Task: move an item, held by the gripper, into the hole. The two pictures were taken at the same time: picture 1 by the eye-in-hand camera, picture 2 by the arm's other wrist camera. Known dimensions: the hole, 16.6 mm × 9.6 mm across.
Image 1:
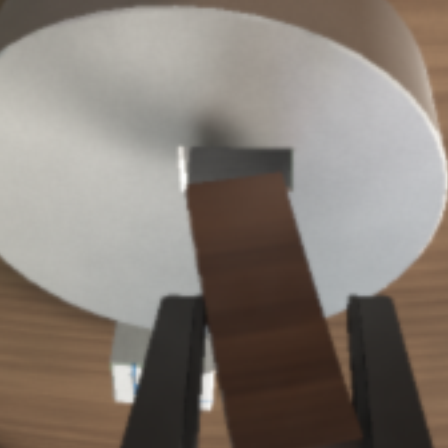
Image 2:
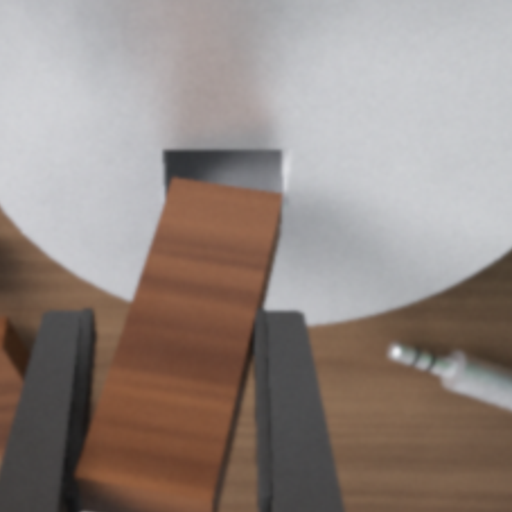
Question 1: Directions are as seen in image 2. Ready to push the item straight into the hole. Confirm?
No. Tilt the item's back end 11 degrees to the right, pivoting on its tip. Then guide it straight in.
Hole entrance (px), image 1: [237, 170]
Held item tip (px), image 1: [234, 194]
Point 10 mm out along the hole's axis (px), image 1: [234, 217]
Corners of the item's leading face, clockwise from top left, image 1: [184, 184], [281, 171], [281, 203], [187, 215]
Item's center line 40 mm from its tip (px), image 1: [289, 422]
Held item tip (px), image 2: [227, 206]
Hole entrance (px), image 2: [225, 179]
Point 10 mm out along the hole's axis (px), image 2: [225, 233]
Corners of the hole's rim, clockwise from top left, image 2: [162, 152], [288, 152], [285, 204], [164, 204]
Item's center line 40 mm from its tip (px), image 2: [156, 461]
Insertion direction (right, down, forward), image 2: [0.00, -0.76, 0.65]
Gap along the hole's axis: 5 mm
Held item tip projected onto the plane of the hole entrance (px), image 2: [227, 179]
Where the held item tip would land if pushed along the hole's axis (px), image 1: [235, 170]

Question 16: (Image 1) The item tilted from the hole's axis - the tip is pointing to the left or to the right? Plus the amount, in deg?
Left, 11 degrees

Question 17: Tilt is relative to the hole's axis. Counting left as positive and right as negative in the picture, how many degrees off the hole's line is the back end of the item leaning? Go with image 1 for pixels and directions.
-11°
